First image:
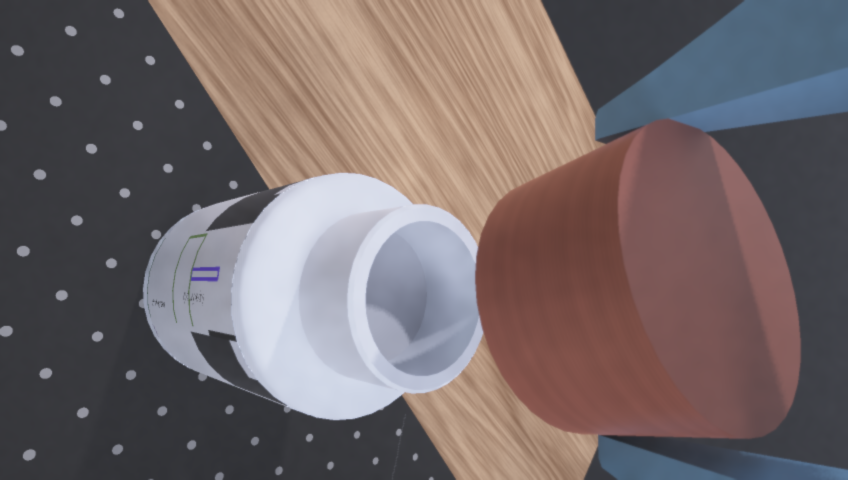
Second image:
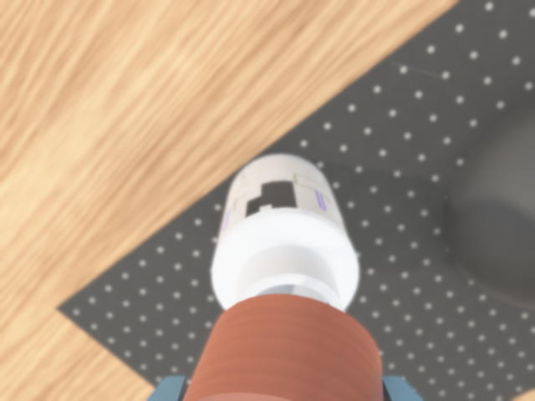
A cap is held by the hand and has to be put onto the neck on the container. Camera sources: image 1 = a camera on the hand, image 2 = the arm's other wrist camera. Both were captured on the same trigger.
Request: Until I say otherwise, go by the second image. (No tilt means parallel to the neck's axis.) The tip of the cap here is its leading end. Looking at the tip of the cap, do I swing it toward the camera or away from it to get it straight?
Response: Away

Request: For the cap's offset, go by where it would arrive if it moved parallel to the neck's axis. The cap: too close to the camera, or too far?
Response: Too close

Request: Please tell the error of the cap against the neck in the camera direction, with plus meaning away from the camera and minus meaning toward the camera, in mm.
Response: -9.0 mm

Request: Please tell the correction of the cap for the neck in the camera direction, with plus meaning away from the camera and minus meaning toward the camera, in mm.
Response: +9.0 mm

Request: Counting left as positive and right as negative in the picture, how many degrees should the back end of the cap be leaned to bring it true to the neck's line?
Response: -12°

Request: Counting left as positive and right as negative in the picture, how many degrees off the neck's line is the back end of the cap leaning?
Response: 12°
